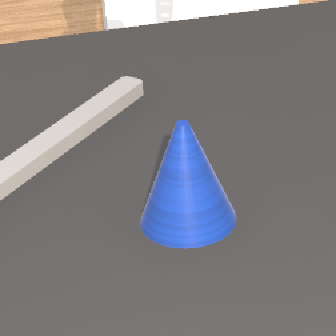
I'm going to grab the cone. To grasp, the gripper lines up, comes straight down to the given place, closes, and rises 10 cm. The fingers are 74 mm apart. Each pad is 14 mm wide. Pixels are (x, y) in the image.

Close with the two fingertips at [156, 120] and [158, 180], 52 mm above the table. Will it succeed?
No
